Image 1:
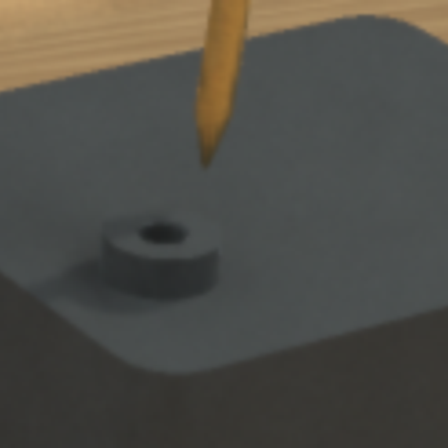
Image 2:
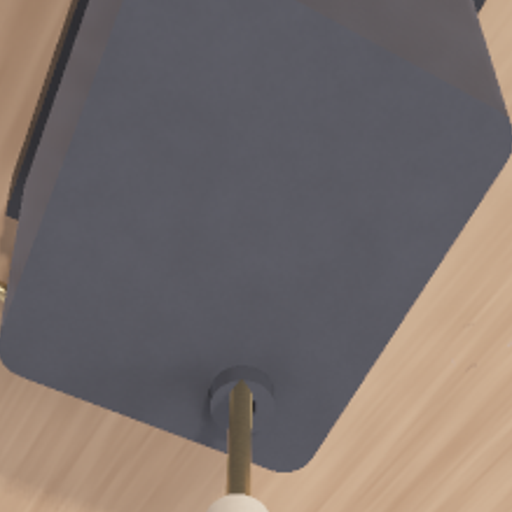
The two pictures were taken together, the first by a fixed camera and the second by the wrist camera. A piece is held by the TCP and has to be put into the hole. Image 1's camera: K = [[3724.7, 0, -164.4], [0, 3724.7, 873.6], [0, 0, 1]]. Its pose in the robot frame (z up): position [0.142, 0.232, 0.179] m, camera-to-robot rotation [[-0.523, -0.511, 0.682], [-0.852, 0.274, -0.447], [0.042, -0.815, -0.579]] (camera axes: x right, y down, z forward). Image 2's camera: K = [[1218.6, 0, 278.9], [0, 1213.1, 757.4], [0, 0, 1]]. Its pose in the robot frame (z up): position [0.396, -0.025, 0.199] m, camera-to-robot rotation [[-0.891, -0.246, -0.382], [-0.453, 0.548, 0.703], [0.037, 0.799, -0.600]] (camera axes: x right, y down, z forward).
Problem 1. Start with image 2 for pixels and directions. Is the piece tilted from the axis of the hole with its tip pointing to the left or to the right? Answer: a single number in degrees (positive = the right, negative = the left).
1

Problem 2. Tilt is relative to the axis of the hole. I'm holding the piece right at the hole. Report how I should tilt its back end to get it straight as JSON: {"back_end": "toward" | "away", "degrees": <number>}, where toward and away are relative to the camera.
{"back_end": "away", "degrees": 10}

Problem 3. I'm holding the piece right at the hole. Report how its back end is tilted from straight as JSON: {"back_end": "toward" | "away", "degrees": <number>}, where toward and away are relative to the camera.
{"back_end": "toward", "degrees": 10}

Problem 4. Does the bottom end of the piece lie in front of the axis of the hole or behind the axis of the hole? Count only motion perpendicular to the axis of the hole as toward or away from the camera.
in front

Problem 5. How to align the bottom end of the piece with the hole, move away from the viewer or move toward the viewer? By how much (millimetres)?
away, 6.6 mm
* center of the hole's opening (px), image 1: (162, 232)
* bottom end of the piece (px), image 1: (204, 169)
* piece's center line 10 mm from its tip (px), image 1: (224, 40)
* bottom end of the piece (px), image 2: (241, 380)
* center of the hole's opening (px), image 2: (242, 407)
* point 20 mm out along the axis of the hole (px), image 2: (245, 502)
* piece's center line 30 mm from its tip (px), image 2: (238, 496)
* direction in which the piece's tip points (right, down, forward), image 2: [-0.01, -0.68, 0.73]
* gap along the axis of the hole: 2.7 mm
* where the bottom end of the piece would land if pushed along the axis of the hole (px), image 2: (241, 368)
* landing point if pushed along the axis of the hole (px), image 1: (201, 202)
